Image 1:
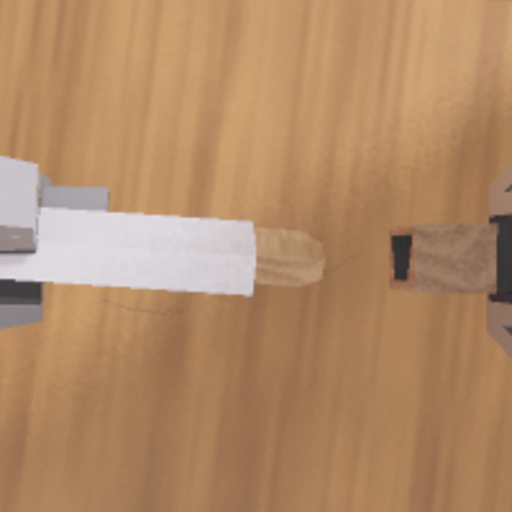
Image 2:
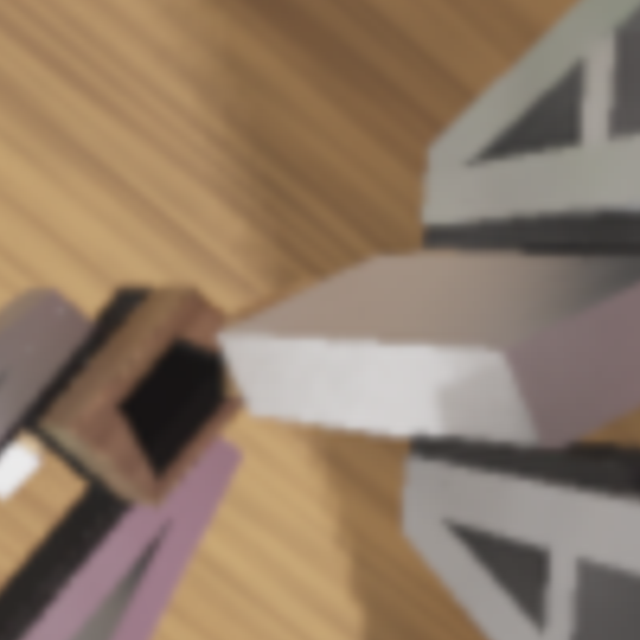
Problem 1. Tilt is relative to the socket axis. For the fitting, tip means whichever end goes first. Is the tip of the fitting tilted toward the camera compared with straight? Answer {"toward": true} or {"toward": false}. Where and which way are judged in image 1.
{"toward": true}

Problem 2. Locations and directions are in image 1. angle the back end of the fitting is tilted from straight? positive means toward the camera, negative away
-2°

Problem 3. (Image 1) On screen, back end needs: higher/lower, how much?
Lower, 3°

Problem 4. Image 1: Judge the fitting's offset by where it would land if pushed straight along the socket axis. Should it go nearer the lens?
Yes

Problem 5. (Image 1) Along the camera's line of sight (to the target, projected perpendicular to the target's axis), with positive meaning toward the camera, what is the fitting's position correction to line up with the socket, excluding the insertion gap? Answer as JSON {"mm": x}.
{"mm": 5.9}

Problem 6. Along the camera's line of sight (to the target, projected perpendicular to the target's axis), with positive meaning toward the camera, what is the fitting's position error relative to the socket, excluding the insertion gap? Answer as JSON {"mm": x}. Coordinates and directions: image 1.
{"mm": -5.9}

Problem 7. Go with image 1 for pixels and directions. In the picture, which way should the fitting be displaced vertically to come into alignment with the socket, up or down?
Up
